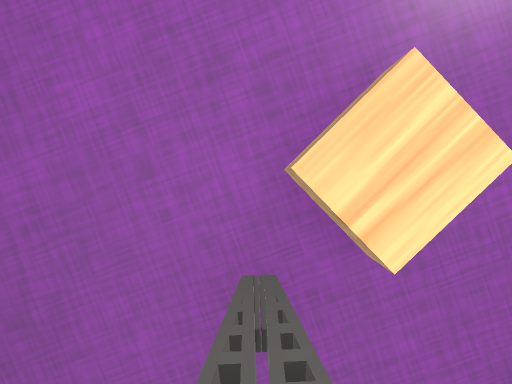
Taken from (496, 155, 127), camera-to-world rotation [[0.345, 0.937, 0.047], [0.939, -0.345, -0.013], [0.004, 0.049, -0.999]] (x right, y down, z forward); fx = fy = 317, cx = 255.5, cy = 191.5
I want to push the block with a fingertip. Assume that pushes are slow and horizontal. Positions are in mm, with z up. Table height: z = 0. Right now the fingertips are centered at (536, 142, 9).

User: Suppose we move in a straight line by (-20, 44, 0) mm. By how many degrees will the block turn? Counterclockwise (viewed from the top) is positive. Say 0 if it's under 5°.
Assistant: 0
